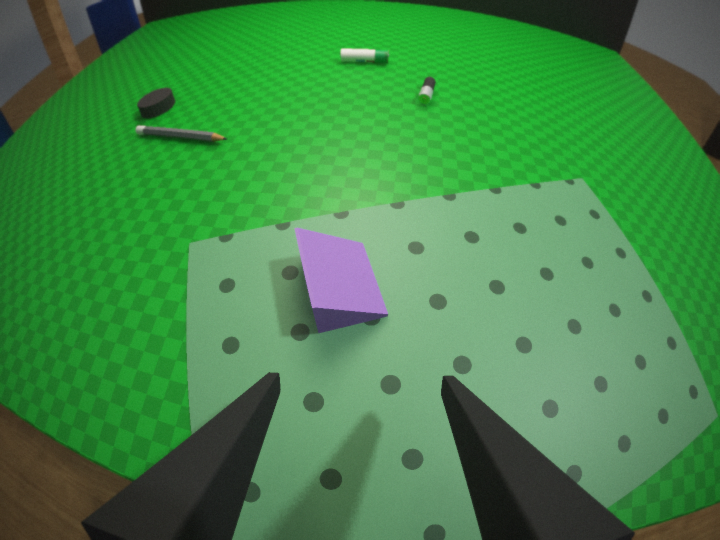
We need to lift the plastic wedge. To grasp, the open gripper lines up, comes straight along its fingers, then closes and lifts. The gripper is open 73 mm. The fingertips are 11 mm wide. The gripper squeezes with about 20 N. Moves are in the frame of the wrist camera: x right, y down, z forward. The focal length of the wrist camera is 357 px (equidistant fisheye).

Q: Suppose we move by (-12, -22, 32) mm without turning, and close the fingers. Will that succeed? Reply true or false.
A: false

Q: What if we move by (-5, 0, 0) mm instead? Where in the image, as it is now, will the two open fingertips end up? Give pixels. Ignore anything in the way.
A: (269, 381) and (431, 385)

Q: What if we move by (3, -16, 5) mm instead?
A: (287, 346) and (446, 348)
